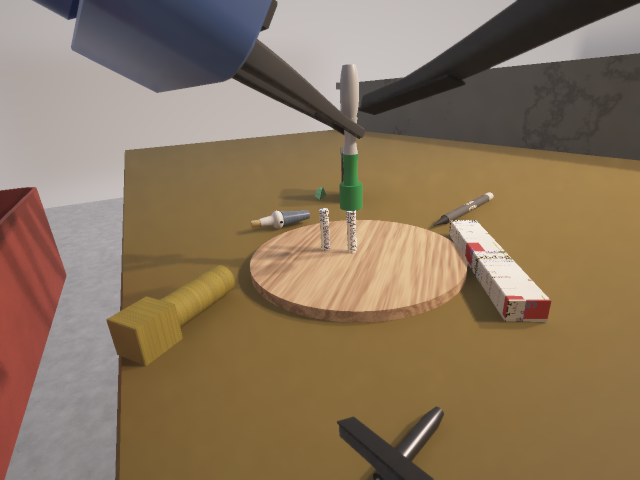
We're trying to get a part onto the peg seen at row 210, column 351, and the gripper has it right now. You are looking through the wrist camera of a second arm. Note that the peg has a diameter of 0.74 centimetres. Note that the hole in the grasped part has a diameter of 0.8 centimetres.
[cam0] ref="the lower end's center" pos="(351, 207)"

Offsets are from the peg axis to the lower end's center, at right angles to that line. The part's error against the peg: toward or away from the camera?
Toward
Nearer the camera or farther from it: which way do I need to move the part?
Farther from it.
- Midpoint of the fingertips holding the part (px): (356, 134)
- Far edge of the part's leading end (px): (351, 204)
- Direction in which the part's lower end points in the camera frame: [0.05, 0.93, 0.37]
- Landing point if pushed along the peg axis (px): (351, 215)
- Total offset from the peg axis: 12.8 mm
